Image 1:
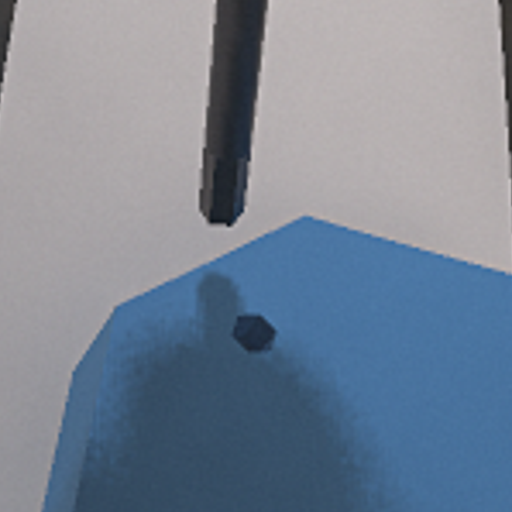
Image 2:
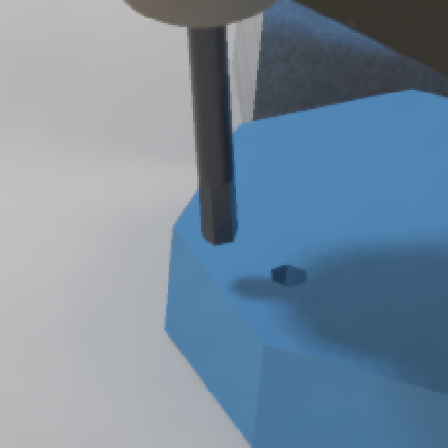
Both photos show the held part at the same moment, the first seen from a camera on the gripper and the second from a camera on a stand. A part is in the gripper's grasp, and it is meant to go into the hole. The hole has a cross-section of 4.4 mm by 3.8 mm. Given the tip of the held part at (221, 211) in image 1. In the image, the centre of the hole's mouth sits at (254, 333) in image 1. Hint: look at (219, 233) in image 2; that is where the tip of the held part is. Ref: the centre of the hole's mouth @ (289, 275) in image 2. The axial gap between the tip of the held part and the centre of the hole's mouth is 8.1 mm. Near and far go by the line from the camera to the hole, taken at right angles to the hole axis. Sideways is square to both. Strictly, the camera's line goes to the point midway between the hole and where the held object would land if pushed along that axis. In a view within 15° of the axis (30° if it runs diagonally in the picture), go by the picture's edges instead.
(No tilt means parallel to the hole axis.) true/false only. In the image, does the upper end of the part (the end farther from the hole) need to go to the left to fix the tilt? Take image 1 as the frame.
false
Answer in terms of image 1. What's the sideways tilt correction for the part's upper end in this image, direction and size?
Right, 16°
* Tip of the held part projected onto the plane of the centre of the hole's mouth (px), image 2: (213, 295)
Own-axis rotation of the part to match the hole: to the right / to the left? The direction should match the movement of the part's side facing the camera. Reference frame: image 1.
Right
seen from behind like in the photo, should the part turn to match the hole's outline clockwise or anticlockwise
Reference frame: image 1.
anticlockwise
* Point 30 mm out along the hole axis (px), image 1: (389, 160)
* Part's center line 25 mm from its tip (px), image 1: (239, 23)
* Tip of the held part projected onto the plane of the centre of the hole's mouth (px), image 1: (191, 255)
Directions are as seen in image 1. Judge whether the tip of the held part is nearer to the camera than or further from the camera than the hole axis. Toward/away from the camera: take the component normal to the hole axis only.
Further
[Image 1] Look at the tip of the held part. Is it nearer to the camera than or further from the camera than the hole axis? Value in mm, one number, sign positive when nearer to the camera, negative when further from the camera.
-3.2
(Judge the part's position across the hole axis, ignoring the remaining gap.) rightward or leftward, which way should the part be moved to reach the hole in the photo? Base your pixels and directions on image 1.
rightward
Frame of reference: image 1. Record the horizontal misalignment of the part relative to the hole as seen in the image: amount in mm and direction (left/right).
8.8 mm left
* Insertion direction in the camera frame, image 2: [-0.05, 0.85, 0.53]
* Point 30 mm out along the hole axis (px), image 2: (314, 43)
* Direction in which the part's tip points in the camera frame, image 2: [0.08, 0.68, 0.73]
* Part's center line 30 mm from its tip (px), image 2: (207, 43)
